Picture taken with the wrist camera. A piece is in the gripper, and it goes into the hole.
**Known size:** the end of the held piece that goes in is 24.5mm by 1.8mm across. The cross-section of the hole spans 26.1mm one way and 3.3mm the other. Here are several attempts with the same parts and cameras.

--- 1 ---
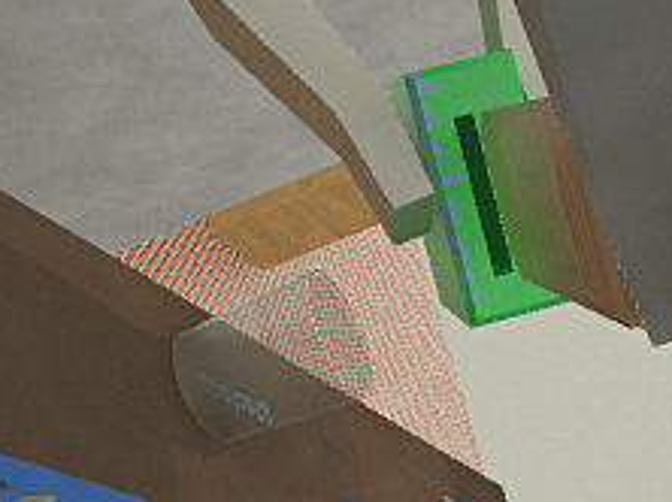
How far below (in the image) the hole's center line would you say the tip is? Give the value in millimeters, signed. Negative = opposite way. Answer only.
-0.6
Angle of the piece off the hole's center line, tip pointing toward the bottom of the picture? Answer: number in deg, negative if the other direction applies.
-0.1
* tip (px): (497, 194)
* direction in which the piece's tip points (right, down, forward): [-0.24, -0.18, 0.95]

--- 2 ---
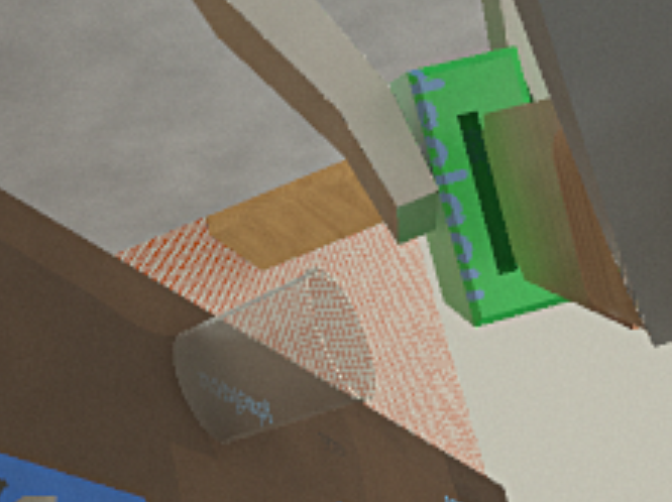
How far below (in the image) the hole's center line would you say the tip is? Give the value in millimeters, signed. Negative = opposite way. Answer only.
0.0
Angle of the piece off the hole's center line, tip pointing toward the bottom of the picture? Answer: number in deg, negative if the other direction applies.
0.0
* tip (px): (501, 195)
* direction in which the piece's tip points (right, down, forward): [-0.24, -0.18, 0.95]

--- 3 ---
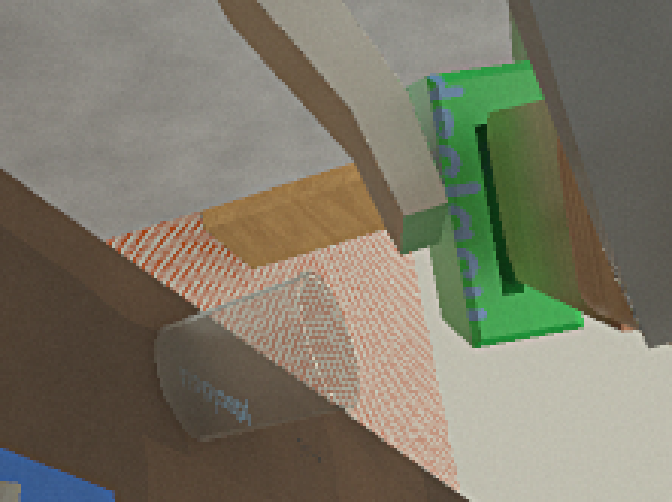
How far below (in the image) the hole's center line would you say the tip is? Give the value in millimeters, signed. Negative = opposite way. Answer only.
-2.2
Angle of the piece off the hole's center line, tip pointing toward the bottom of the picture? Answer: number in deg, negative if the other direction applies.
0.0
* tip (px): (500, 195)
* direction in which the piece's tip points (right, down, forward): [-0.24, -0.18, 0.95]

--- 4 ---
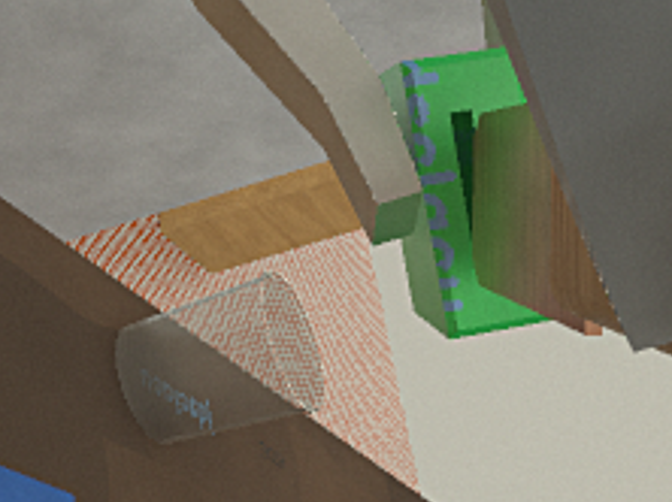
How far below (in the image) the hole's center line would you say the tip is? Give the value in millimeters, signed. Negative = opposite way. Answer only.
0.0
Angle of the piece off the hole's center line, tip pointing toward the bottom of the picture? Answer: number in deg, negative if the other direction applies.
0.0
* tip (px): (475, 199)
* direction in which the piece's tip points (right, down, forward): [-0.26, -0.18, 0.95]

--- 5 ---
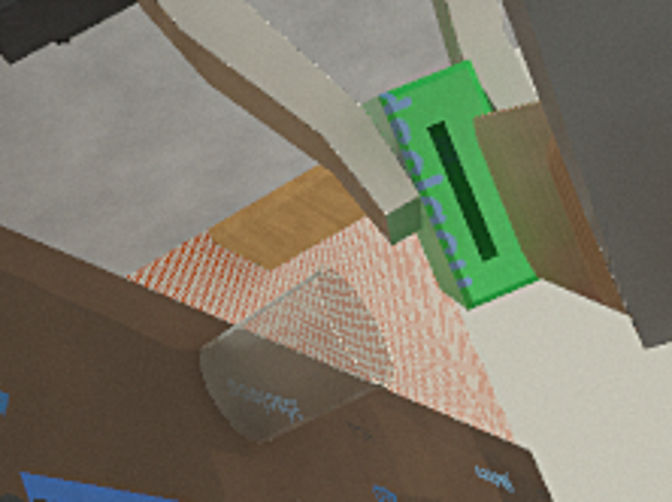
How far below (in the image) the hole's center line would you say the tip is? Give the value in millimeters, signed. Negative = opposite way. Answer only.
-0.5
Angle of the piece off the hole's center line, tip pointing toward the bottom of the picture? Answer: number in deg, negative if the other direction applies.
+0.1
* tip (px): (502, 195)
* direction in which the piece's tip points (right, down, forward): [-0.24, -0.18, 0.95]
